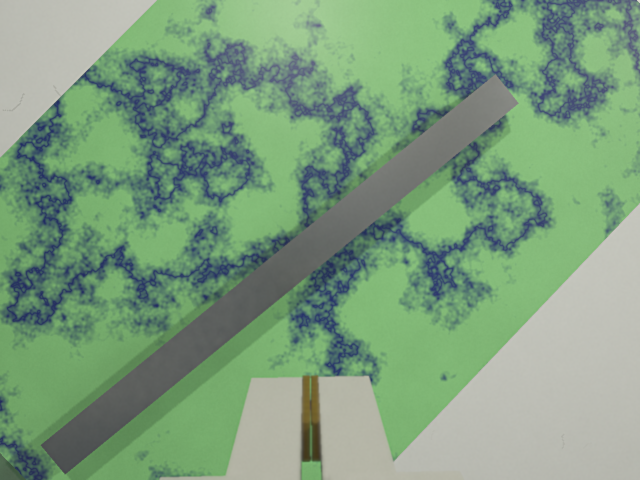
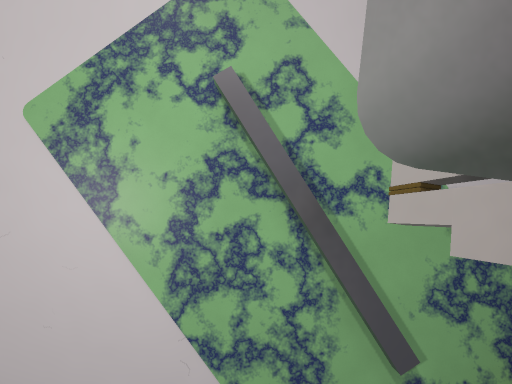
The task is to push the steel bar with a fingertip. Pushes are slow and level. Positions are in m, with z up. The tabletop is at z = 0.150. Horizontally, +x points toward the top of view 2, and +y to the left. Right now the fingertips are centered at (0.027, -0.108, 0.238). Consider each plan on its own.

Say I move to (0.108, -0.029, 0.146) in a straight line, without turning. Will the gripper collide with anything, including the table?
Yes.

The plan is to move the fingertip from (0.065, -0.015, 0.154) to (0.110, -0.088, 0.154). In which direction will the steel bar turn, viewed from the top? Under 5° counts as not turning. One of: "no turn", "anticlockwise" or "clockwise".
clockwise

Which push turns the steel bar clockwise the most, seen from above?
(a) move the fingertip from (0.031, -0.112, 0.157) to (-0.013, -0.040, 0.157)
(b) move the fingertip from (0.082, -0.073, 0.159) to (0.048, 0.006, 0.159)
(a)

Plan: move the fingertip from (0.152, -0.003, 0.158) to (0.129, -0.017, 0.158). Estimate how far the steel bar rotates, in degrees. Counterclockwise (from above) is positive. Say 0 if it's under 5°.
0
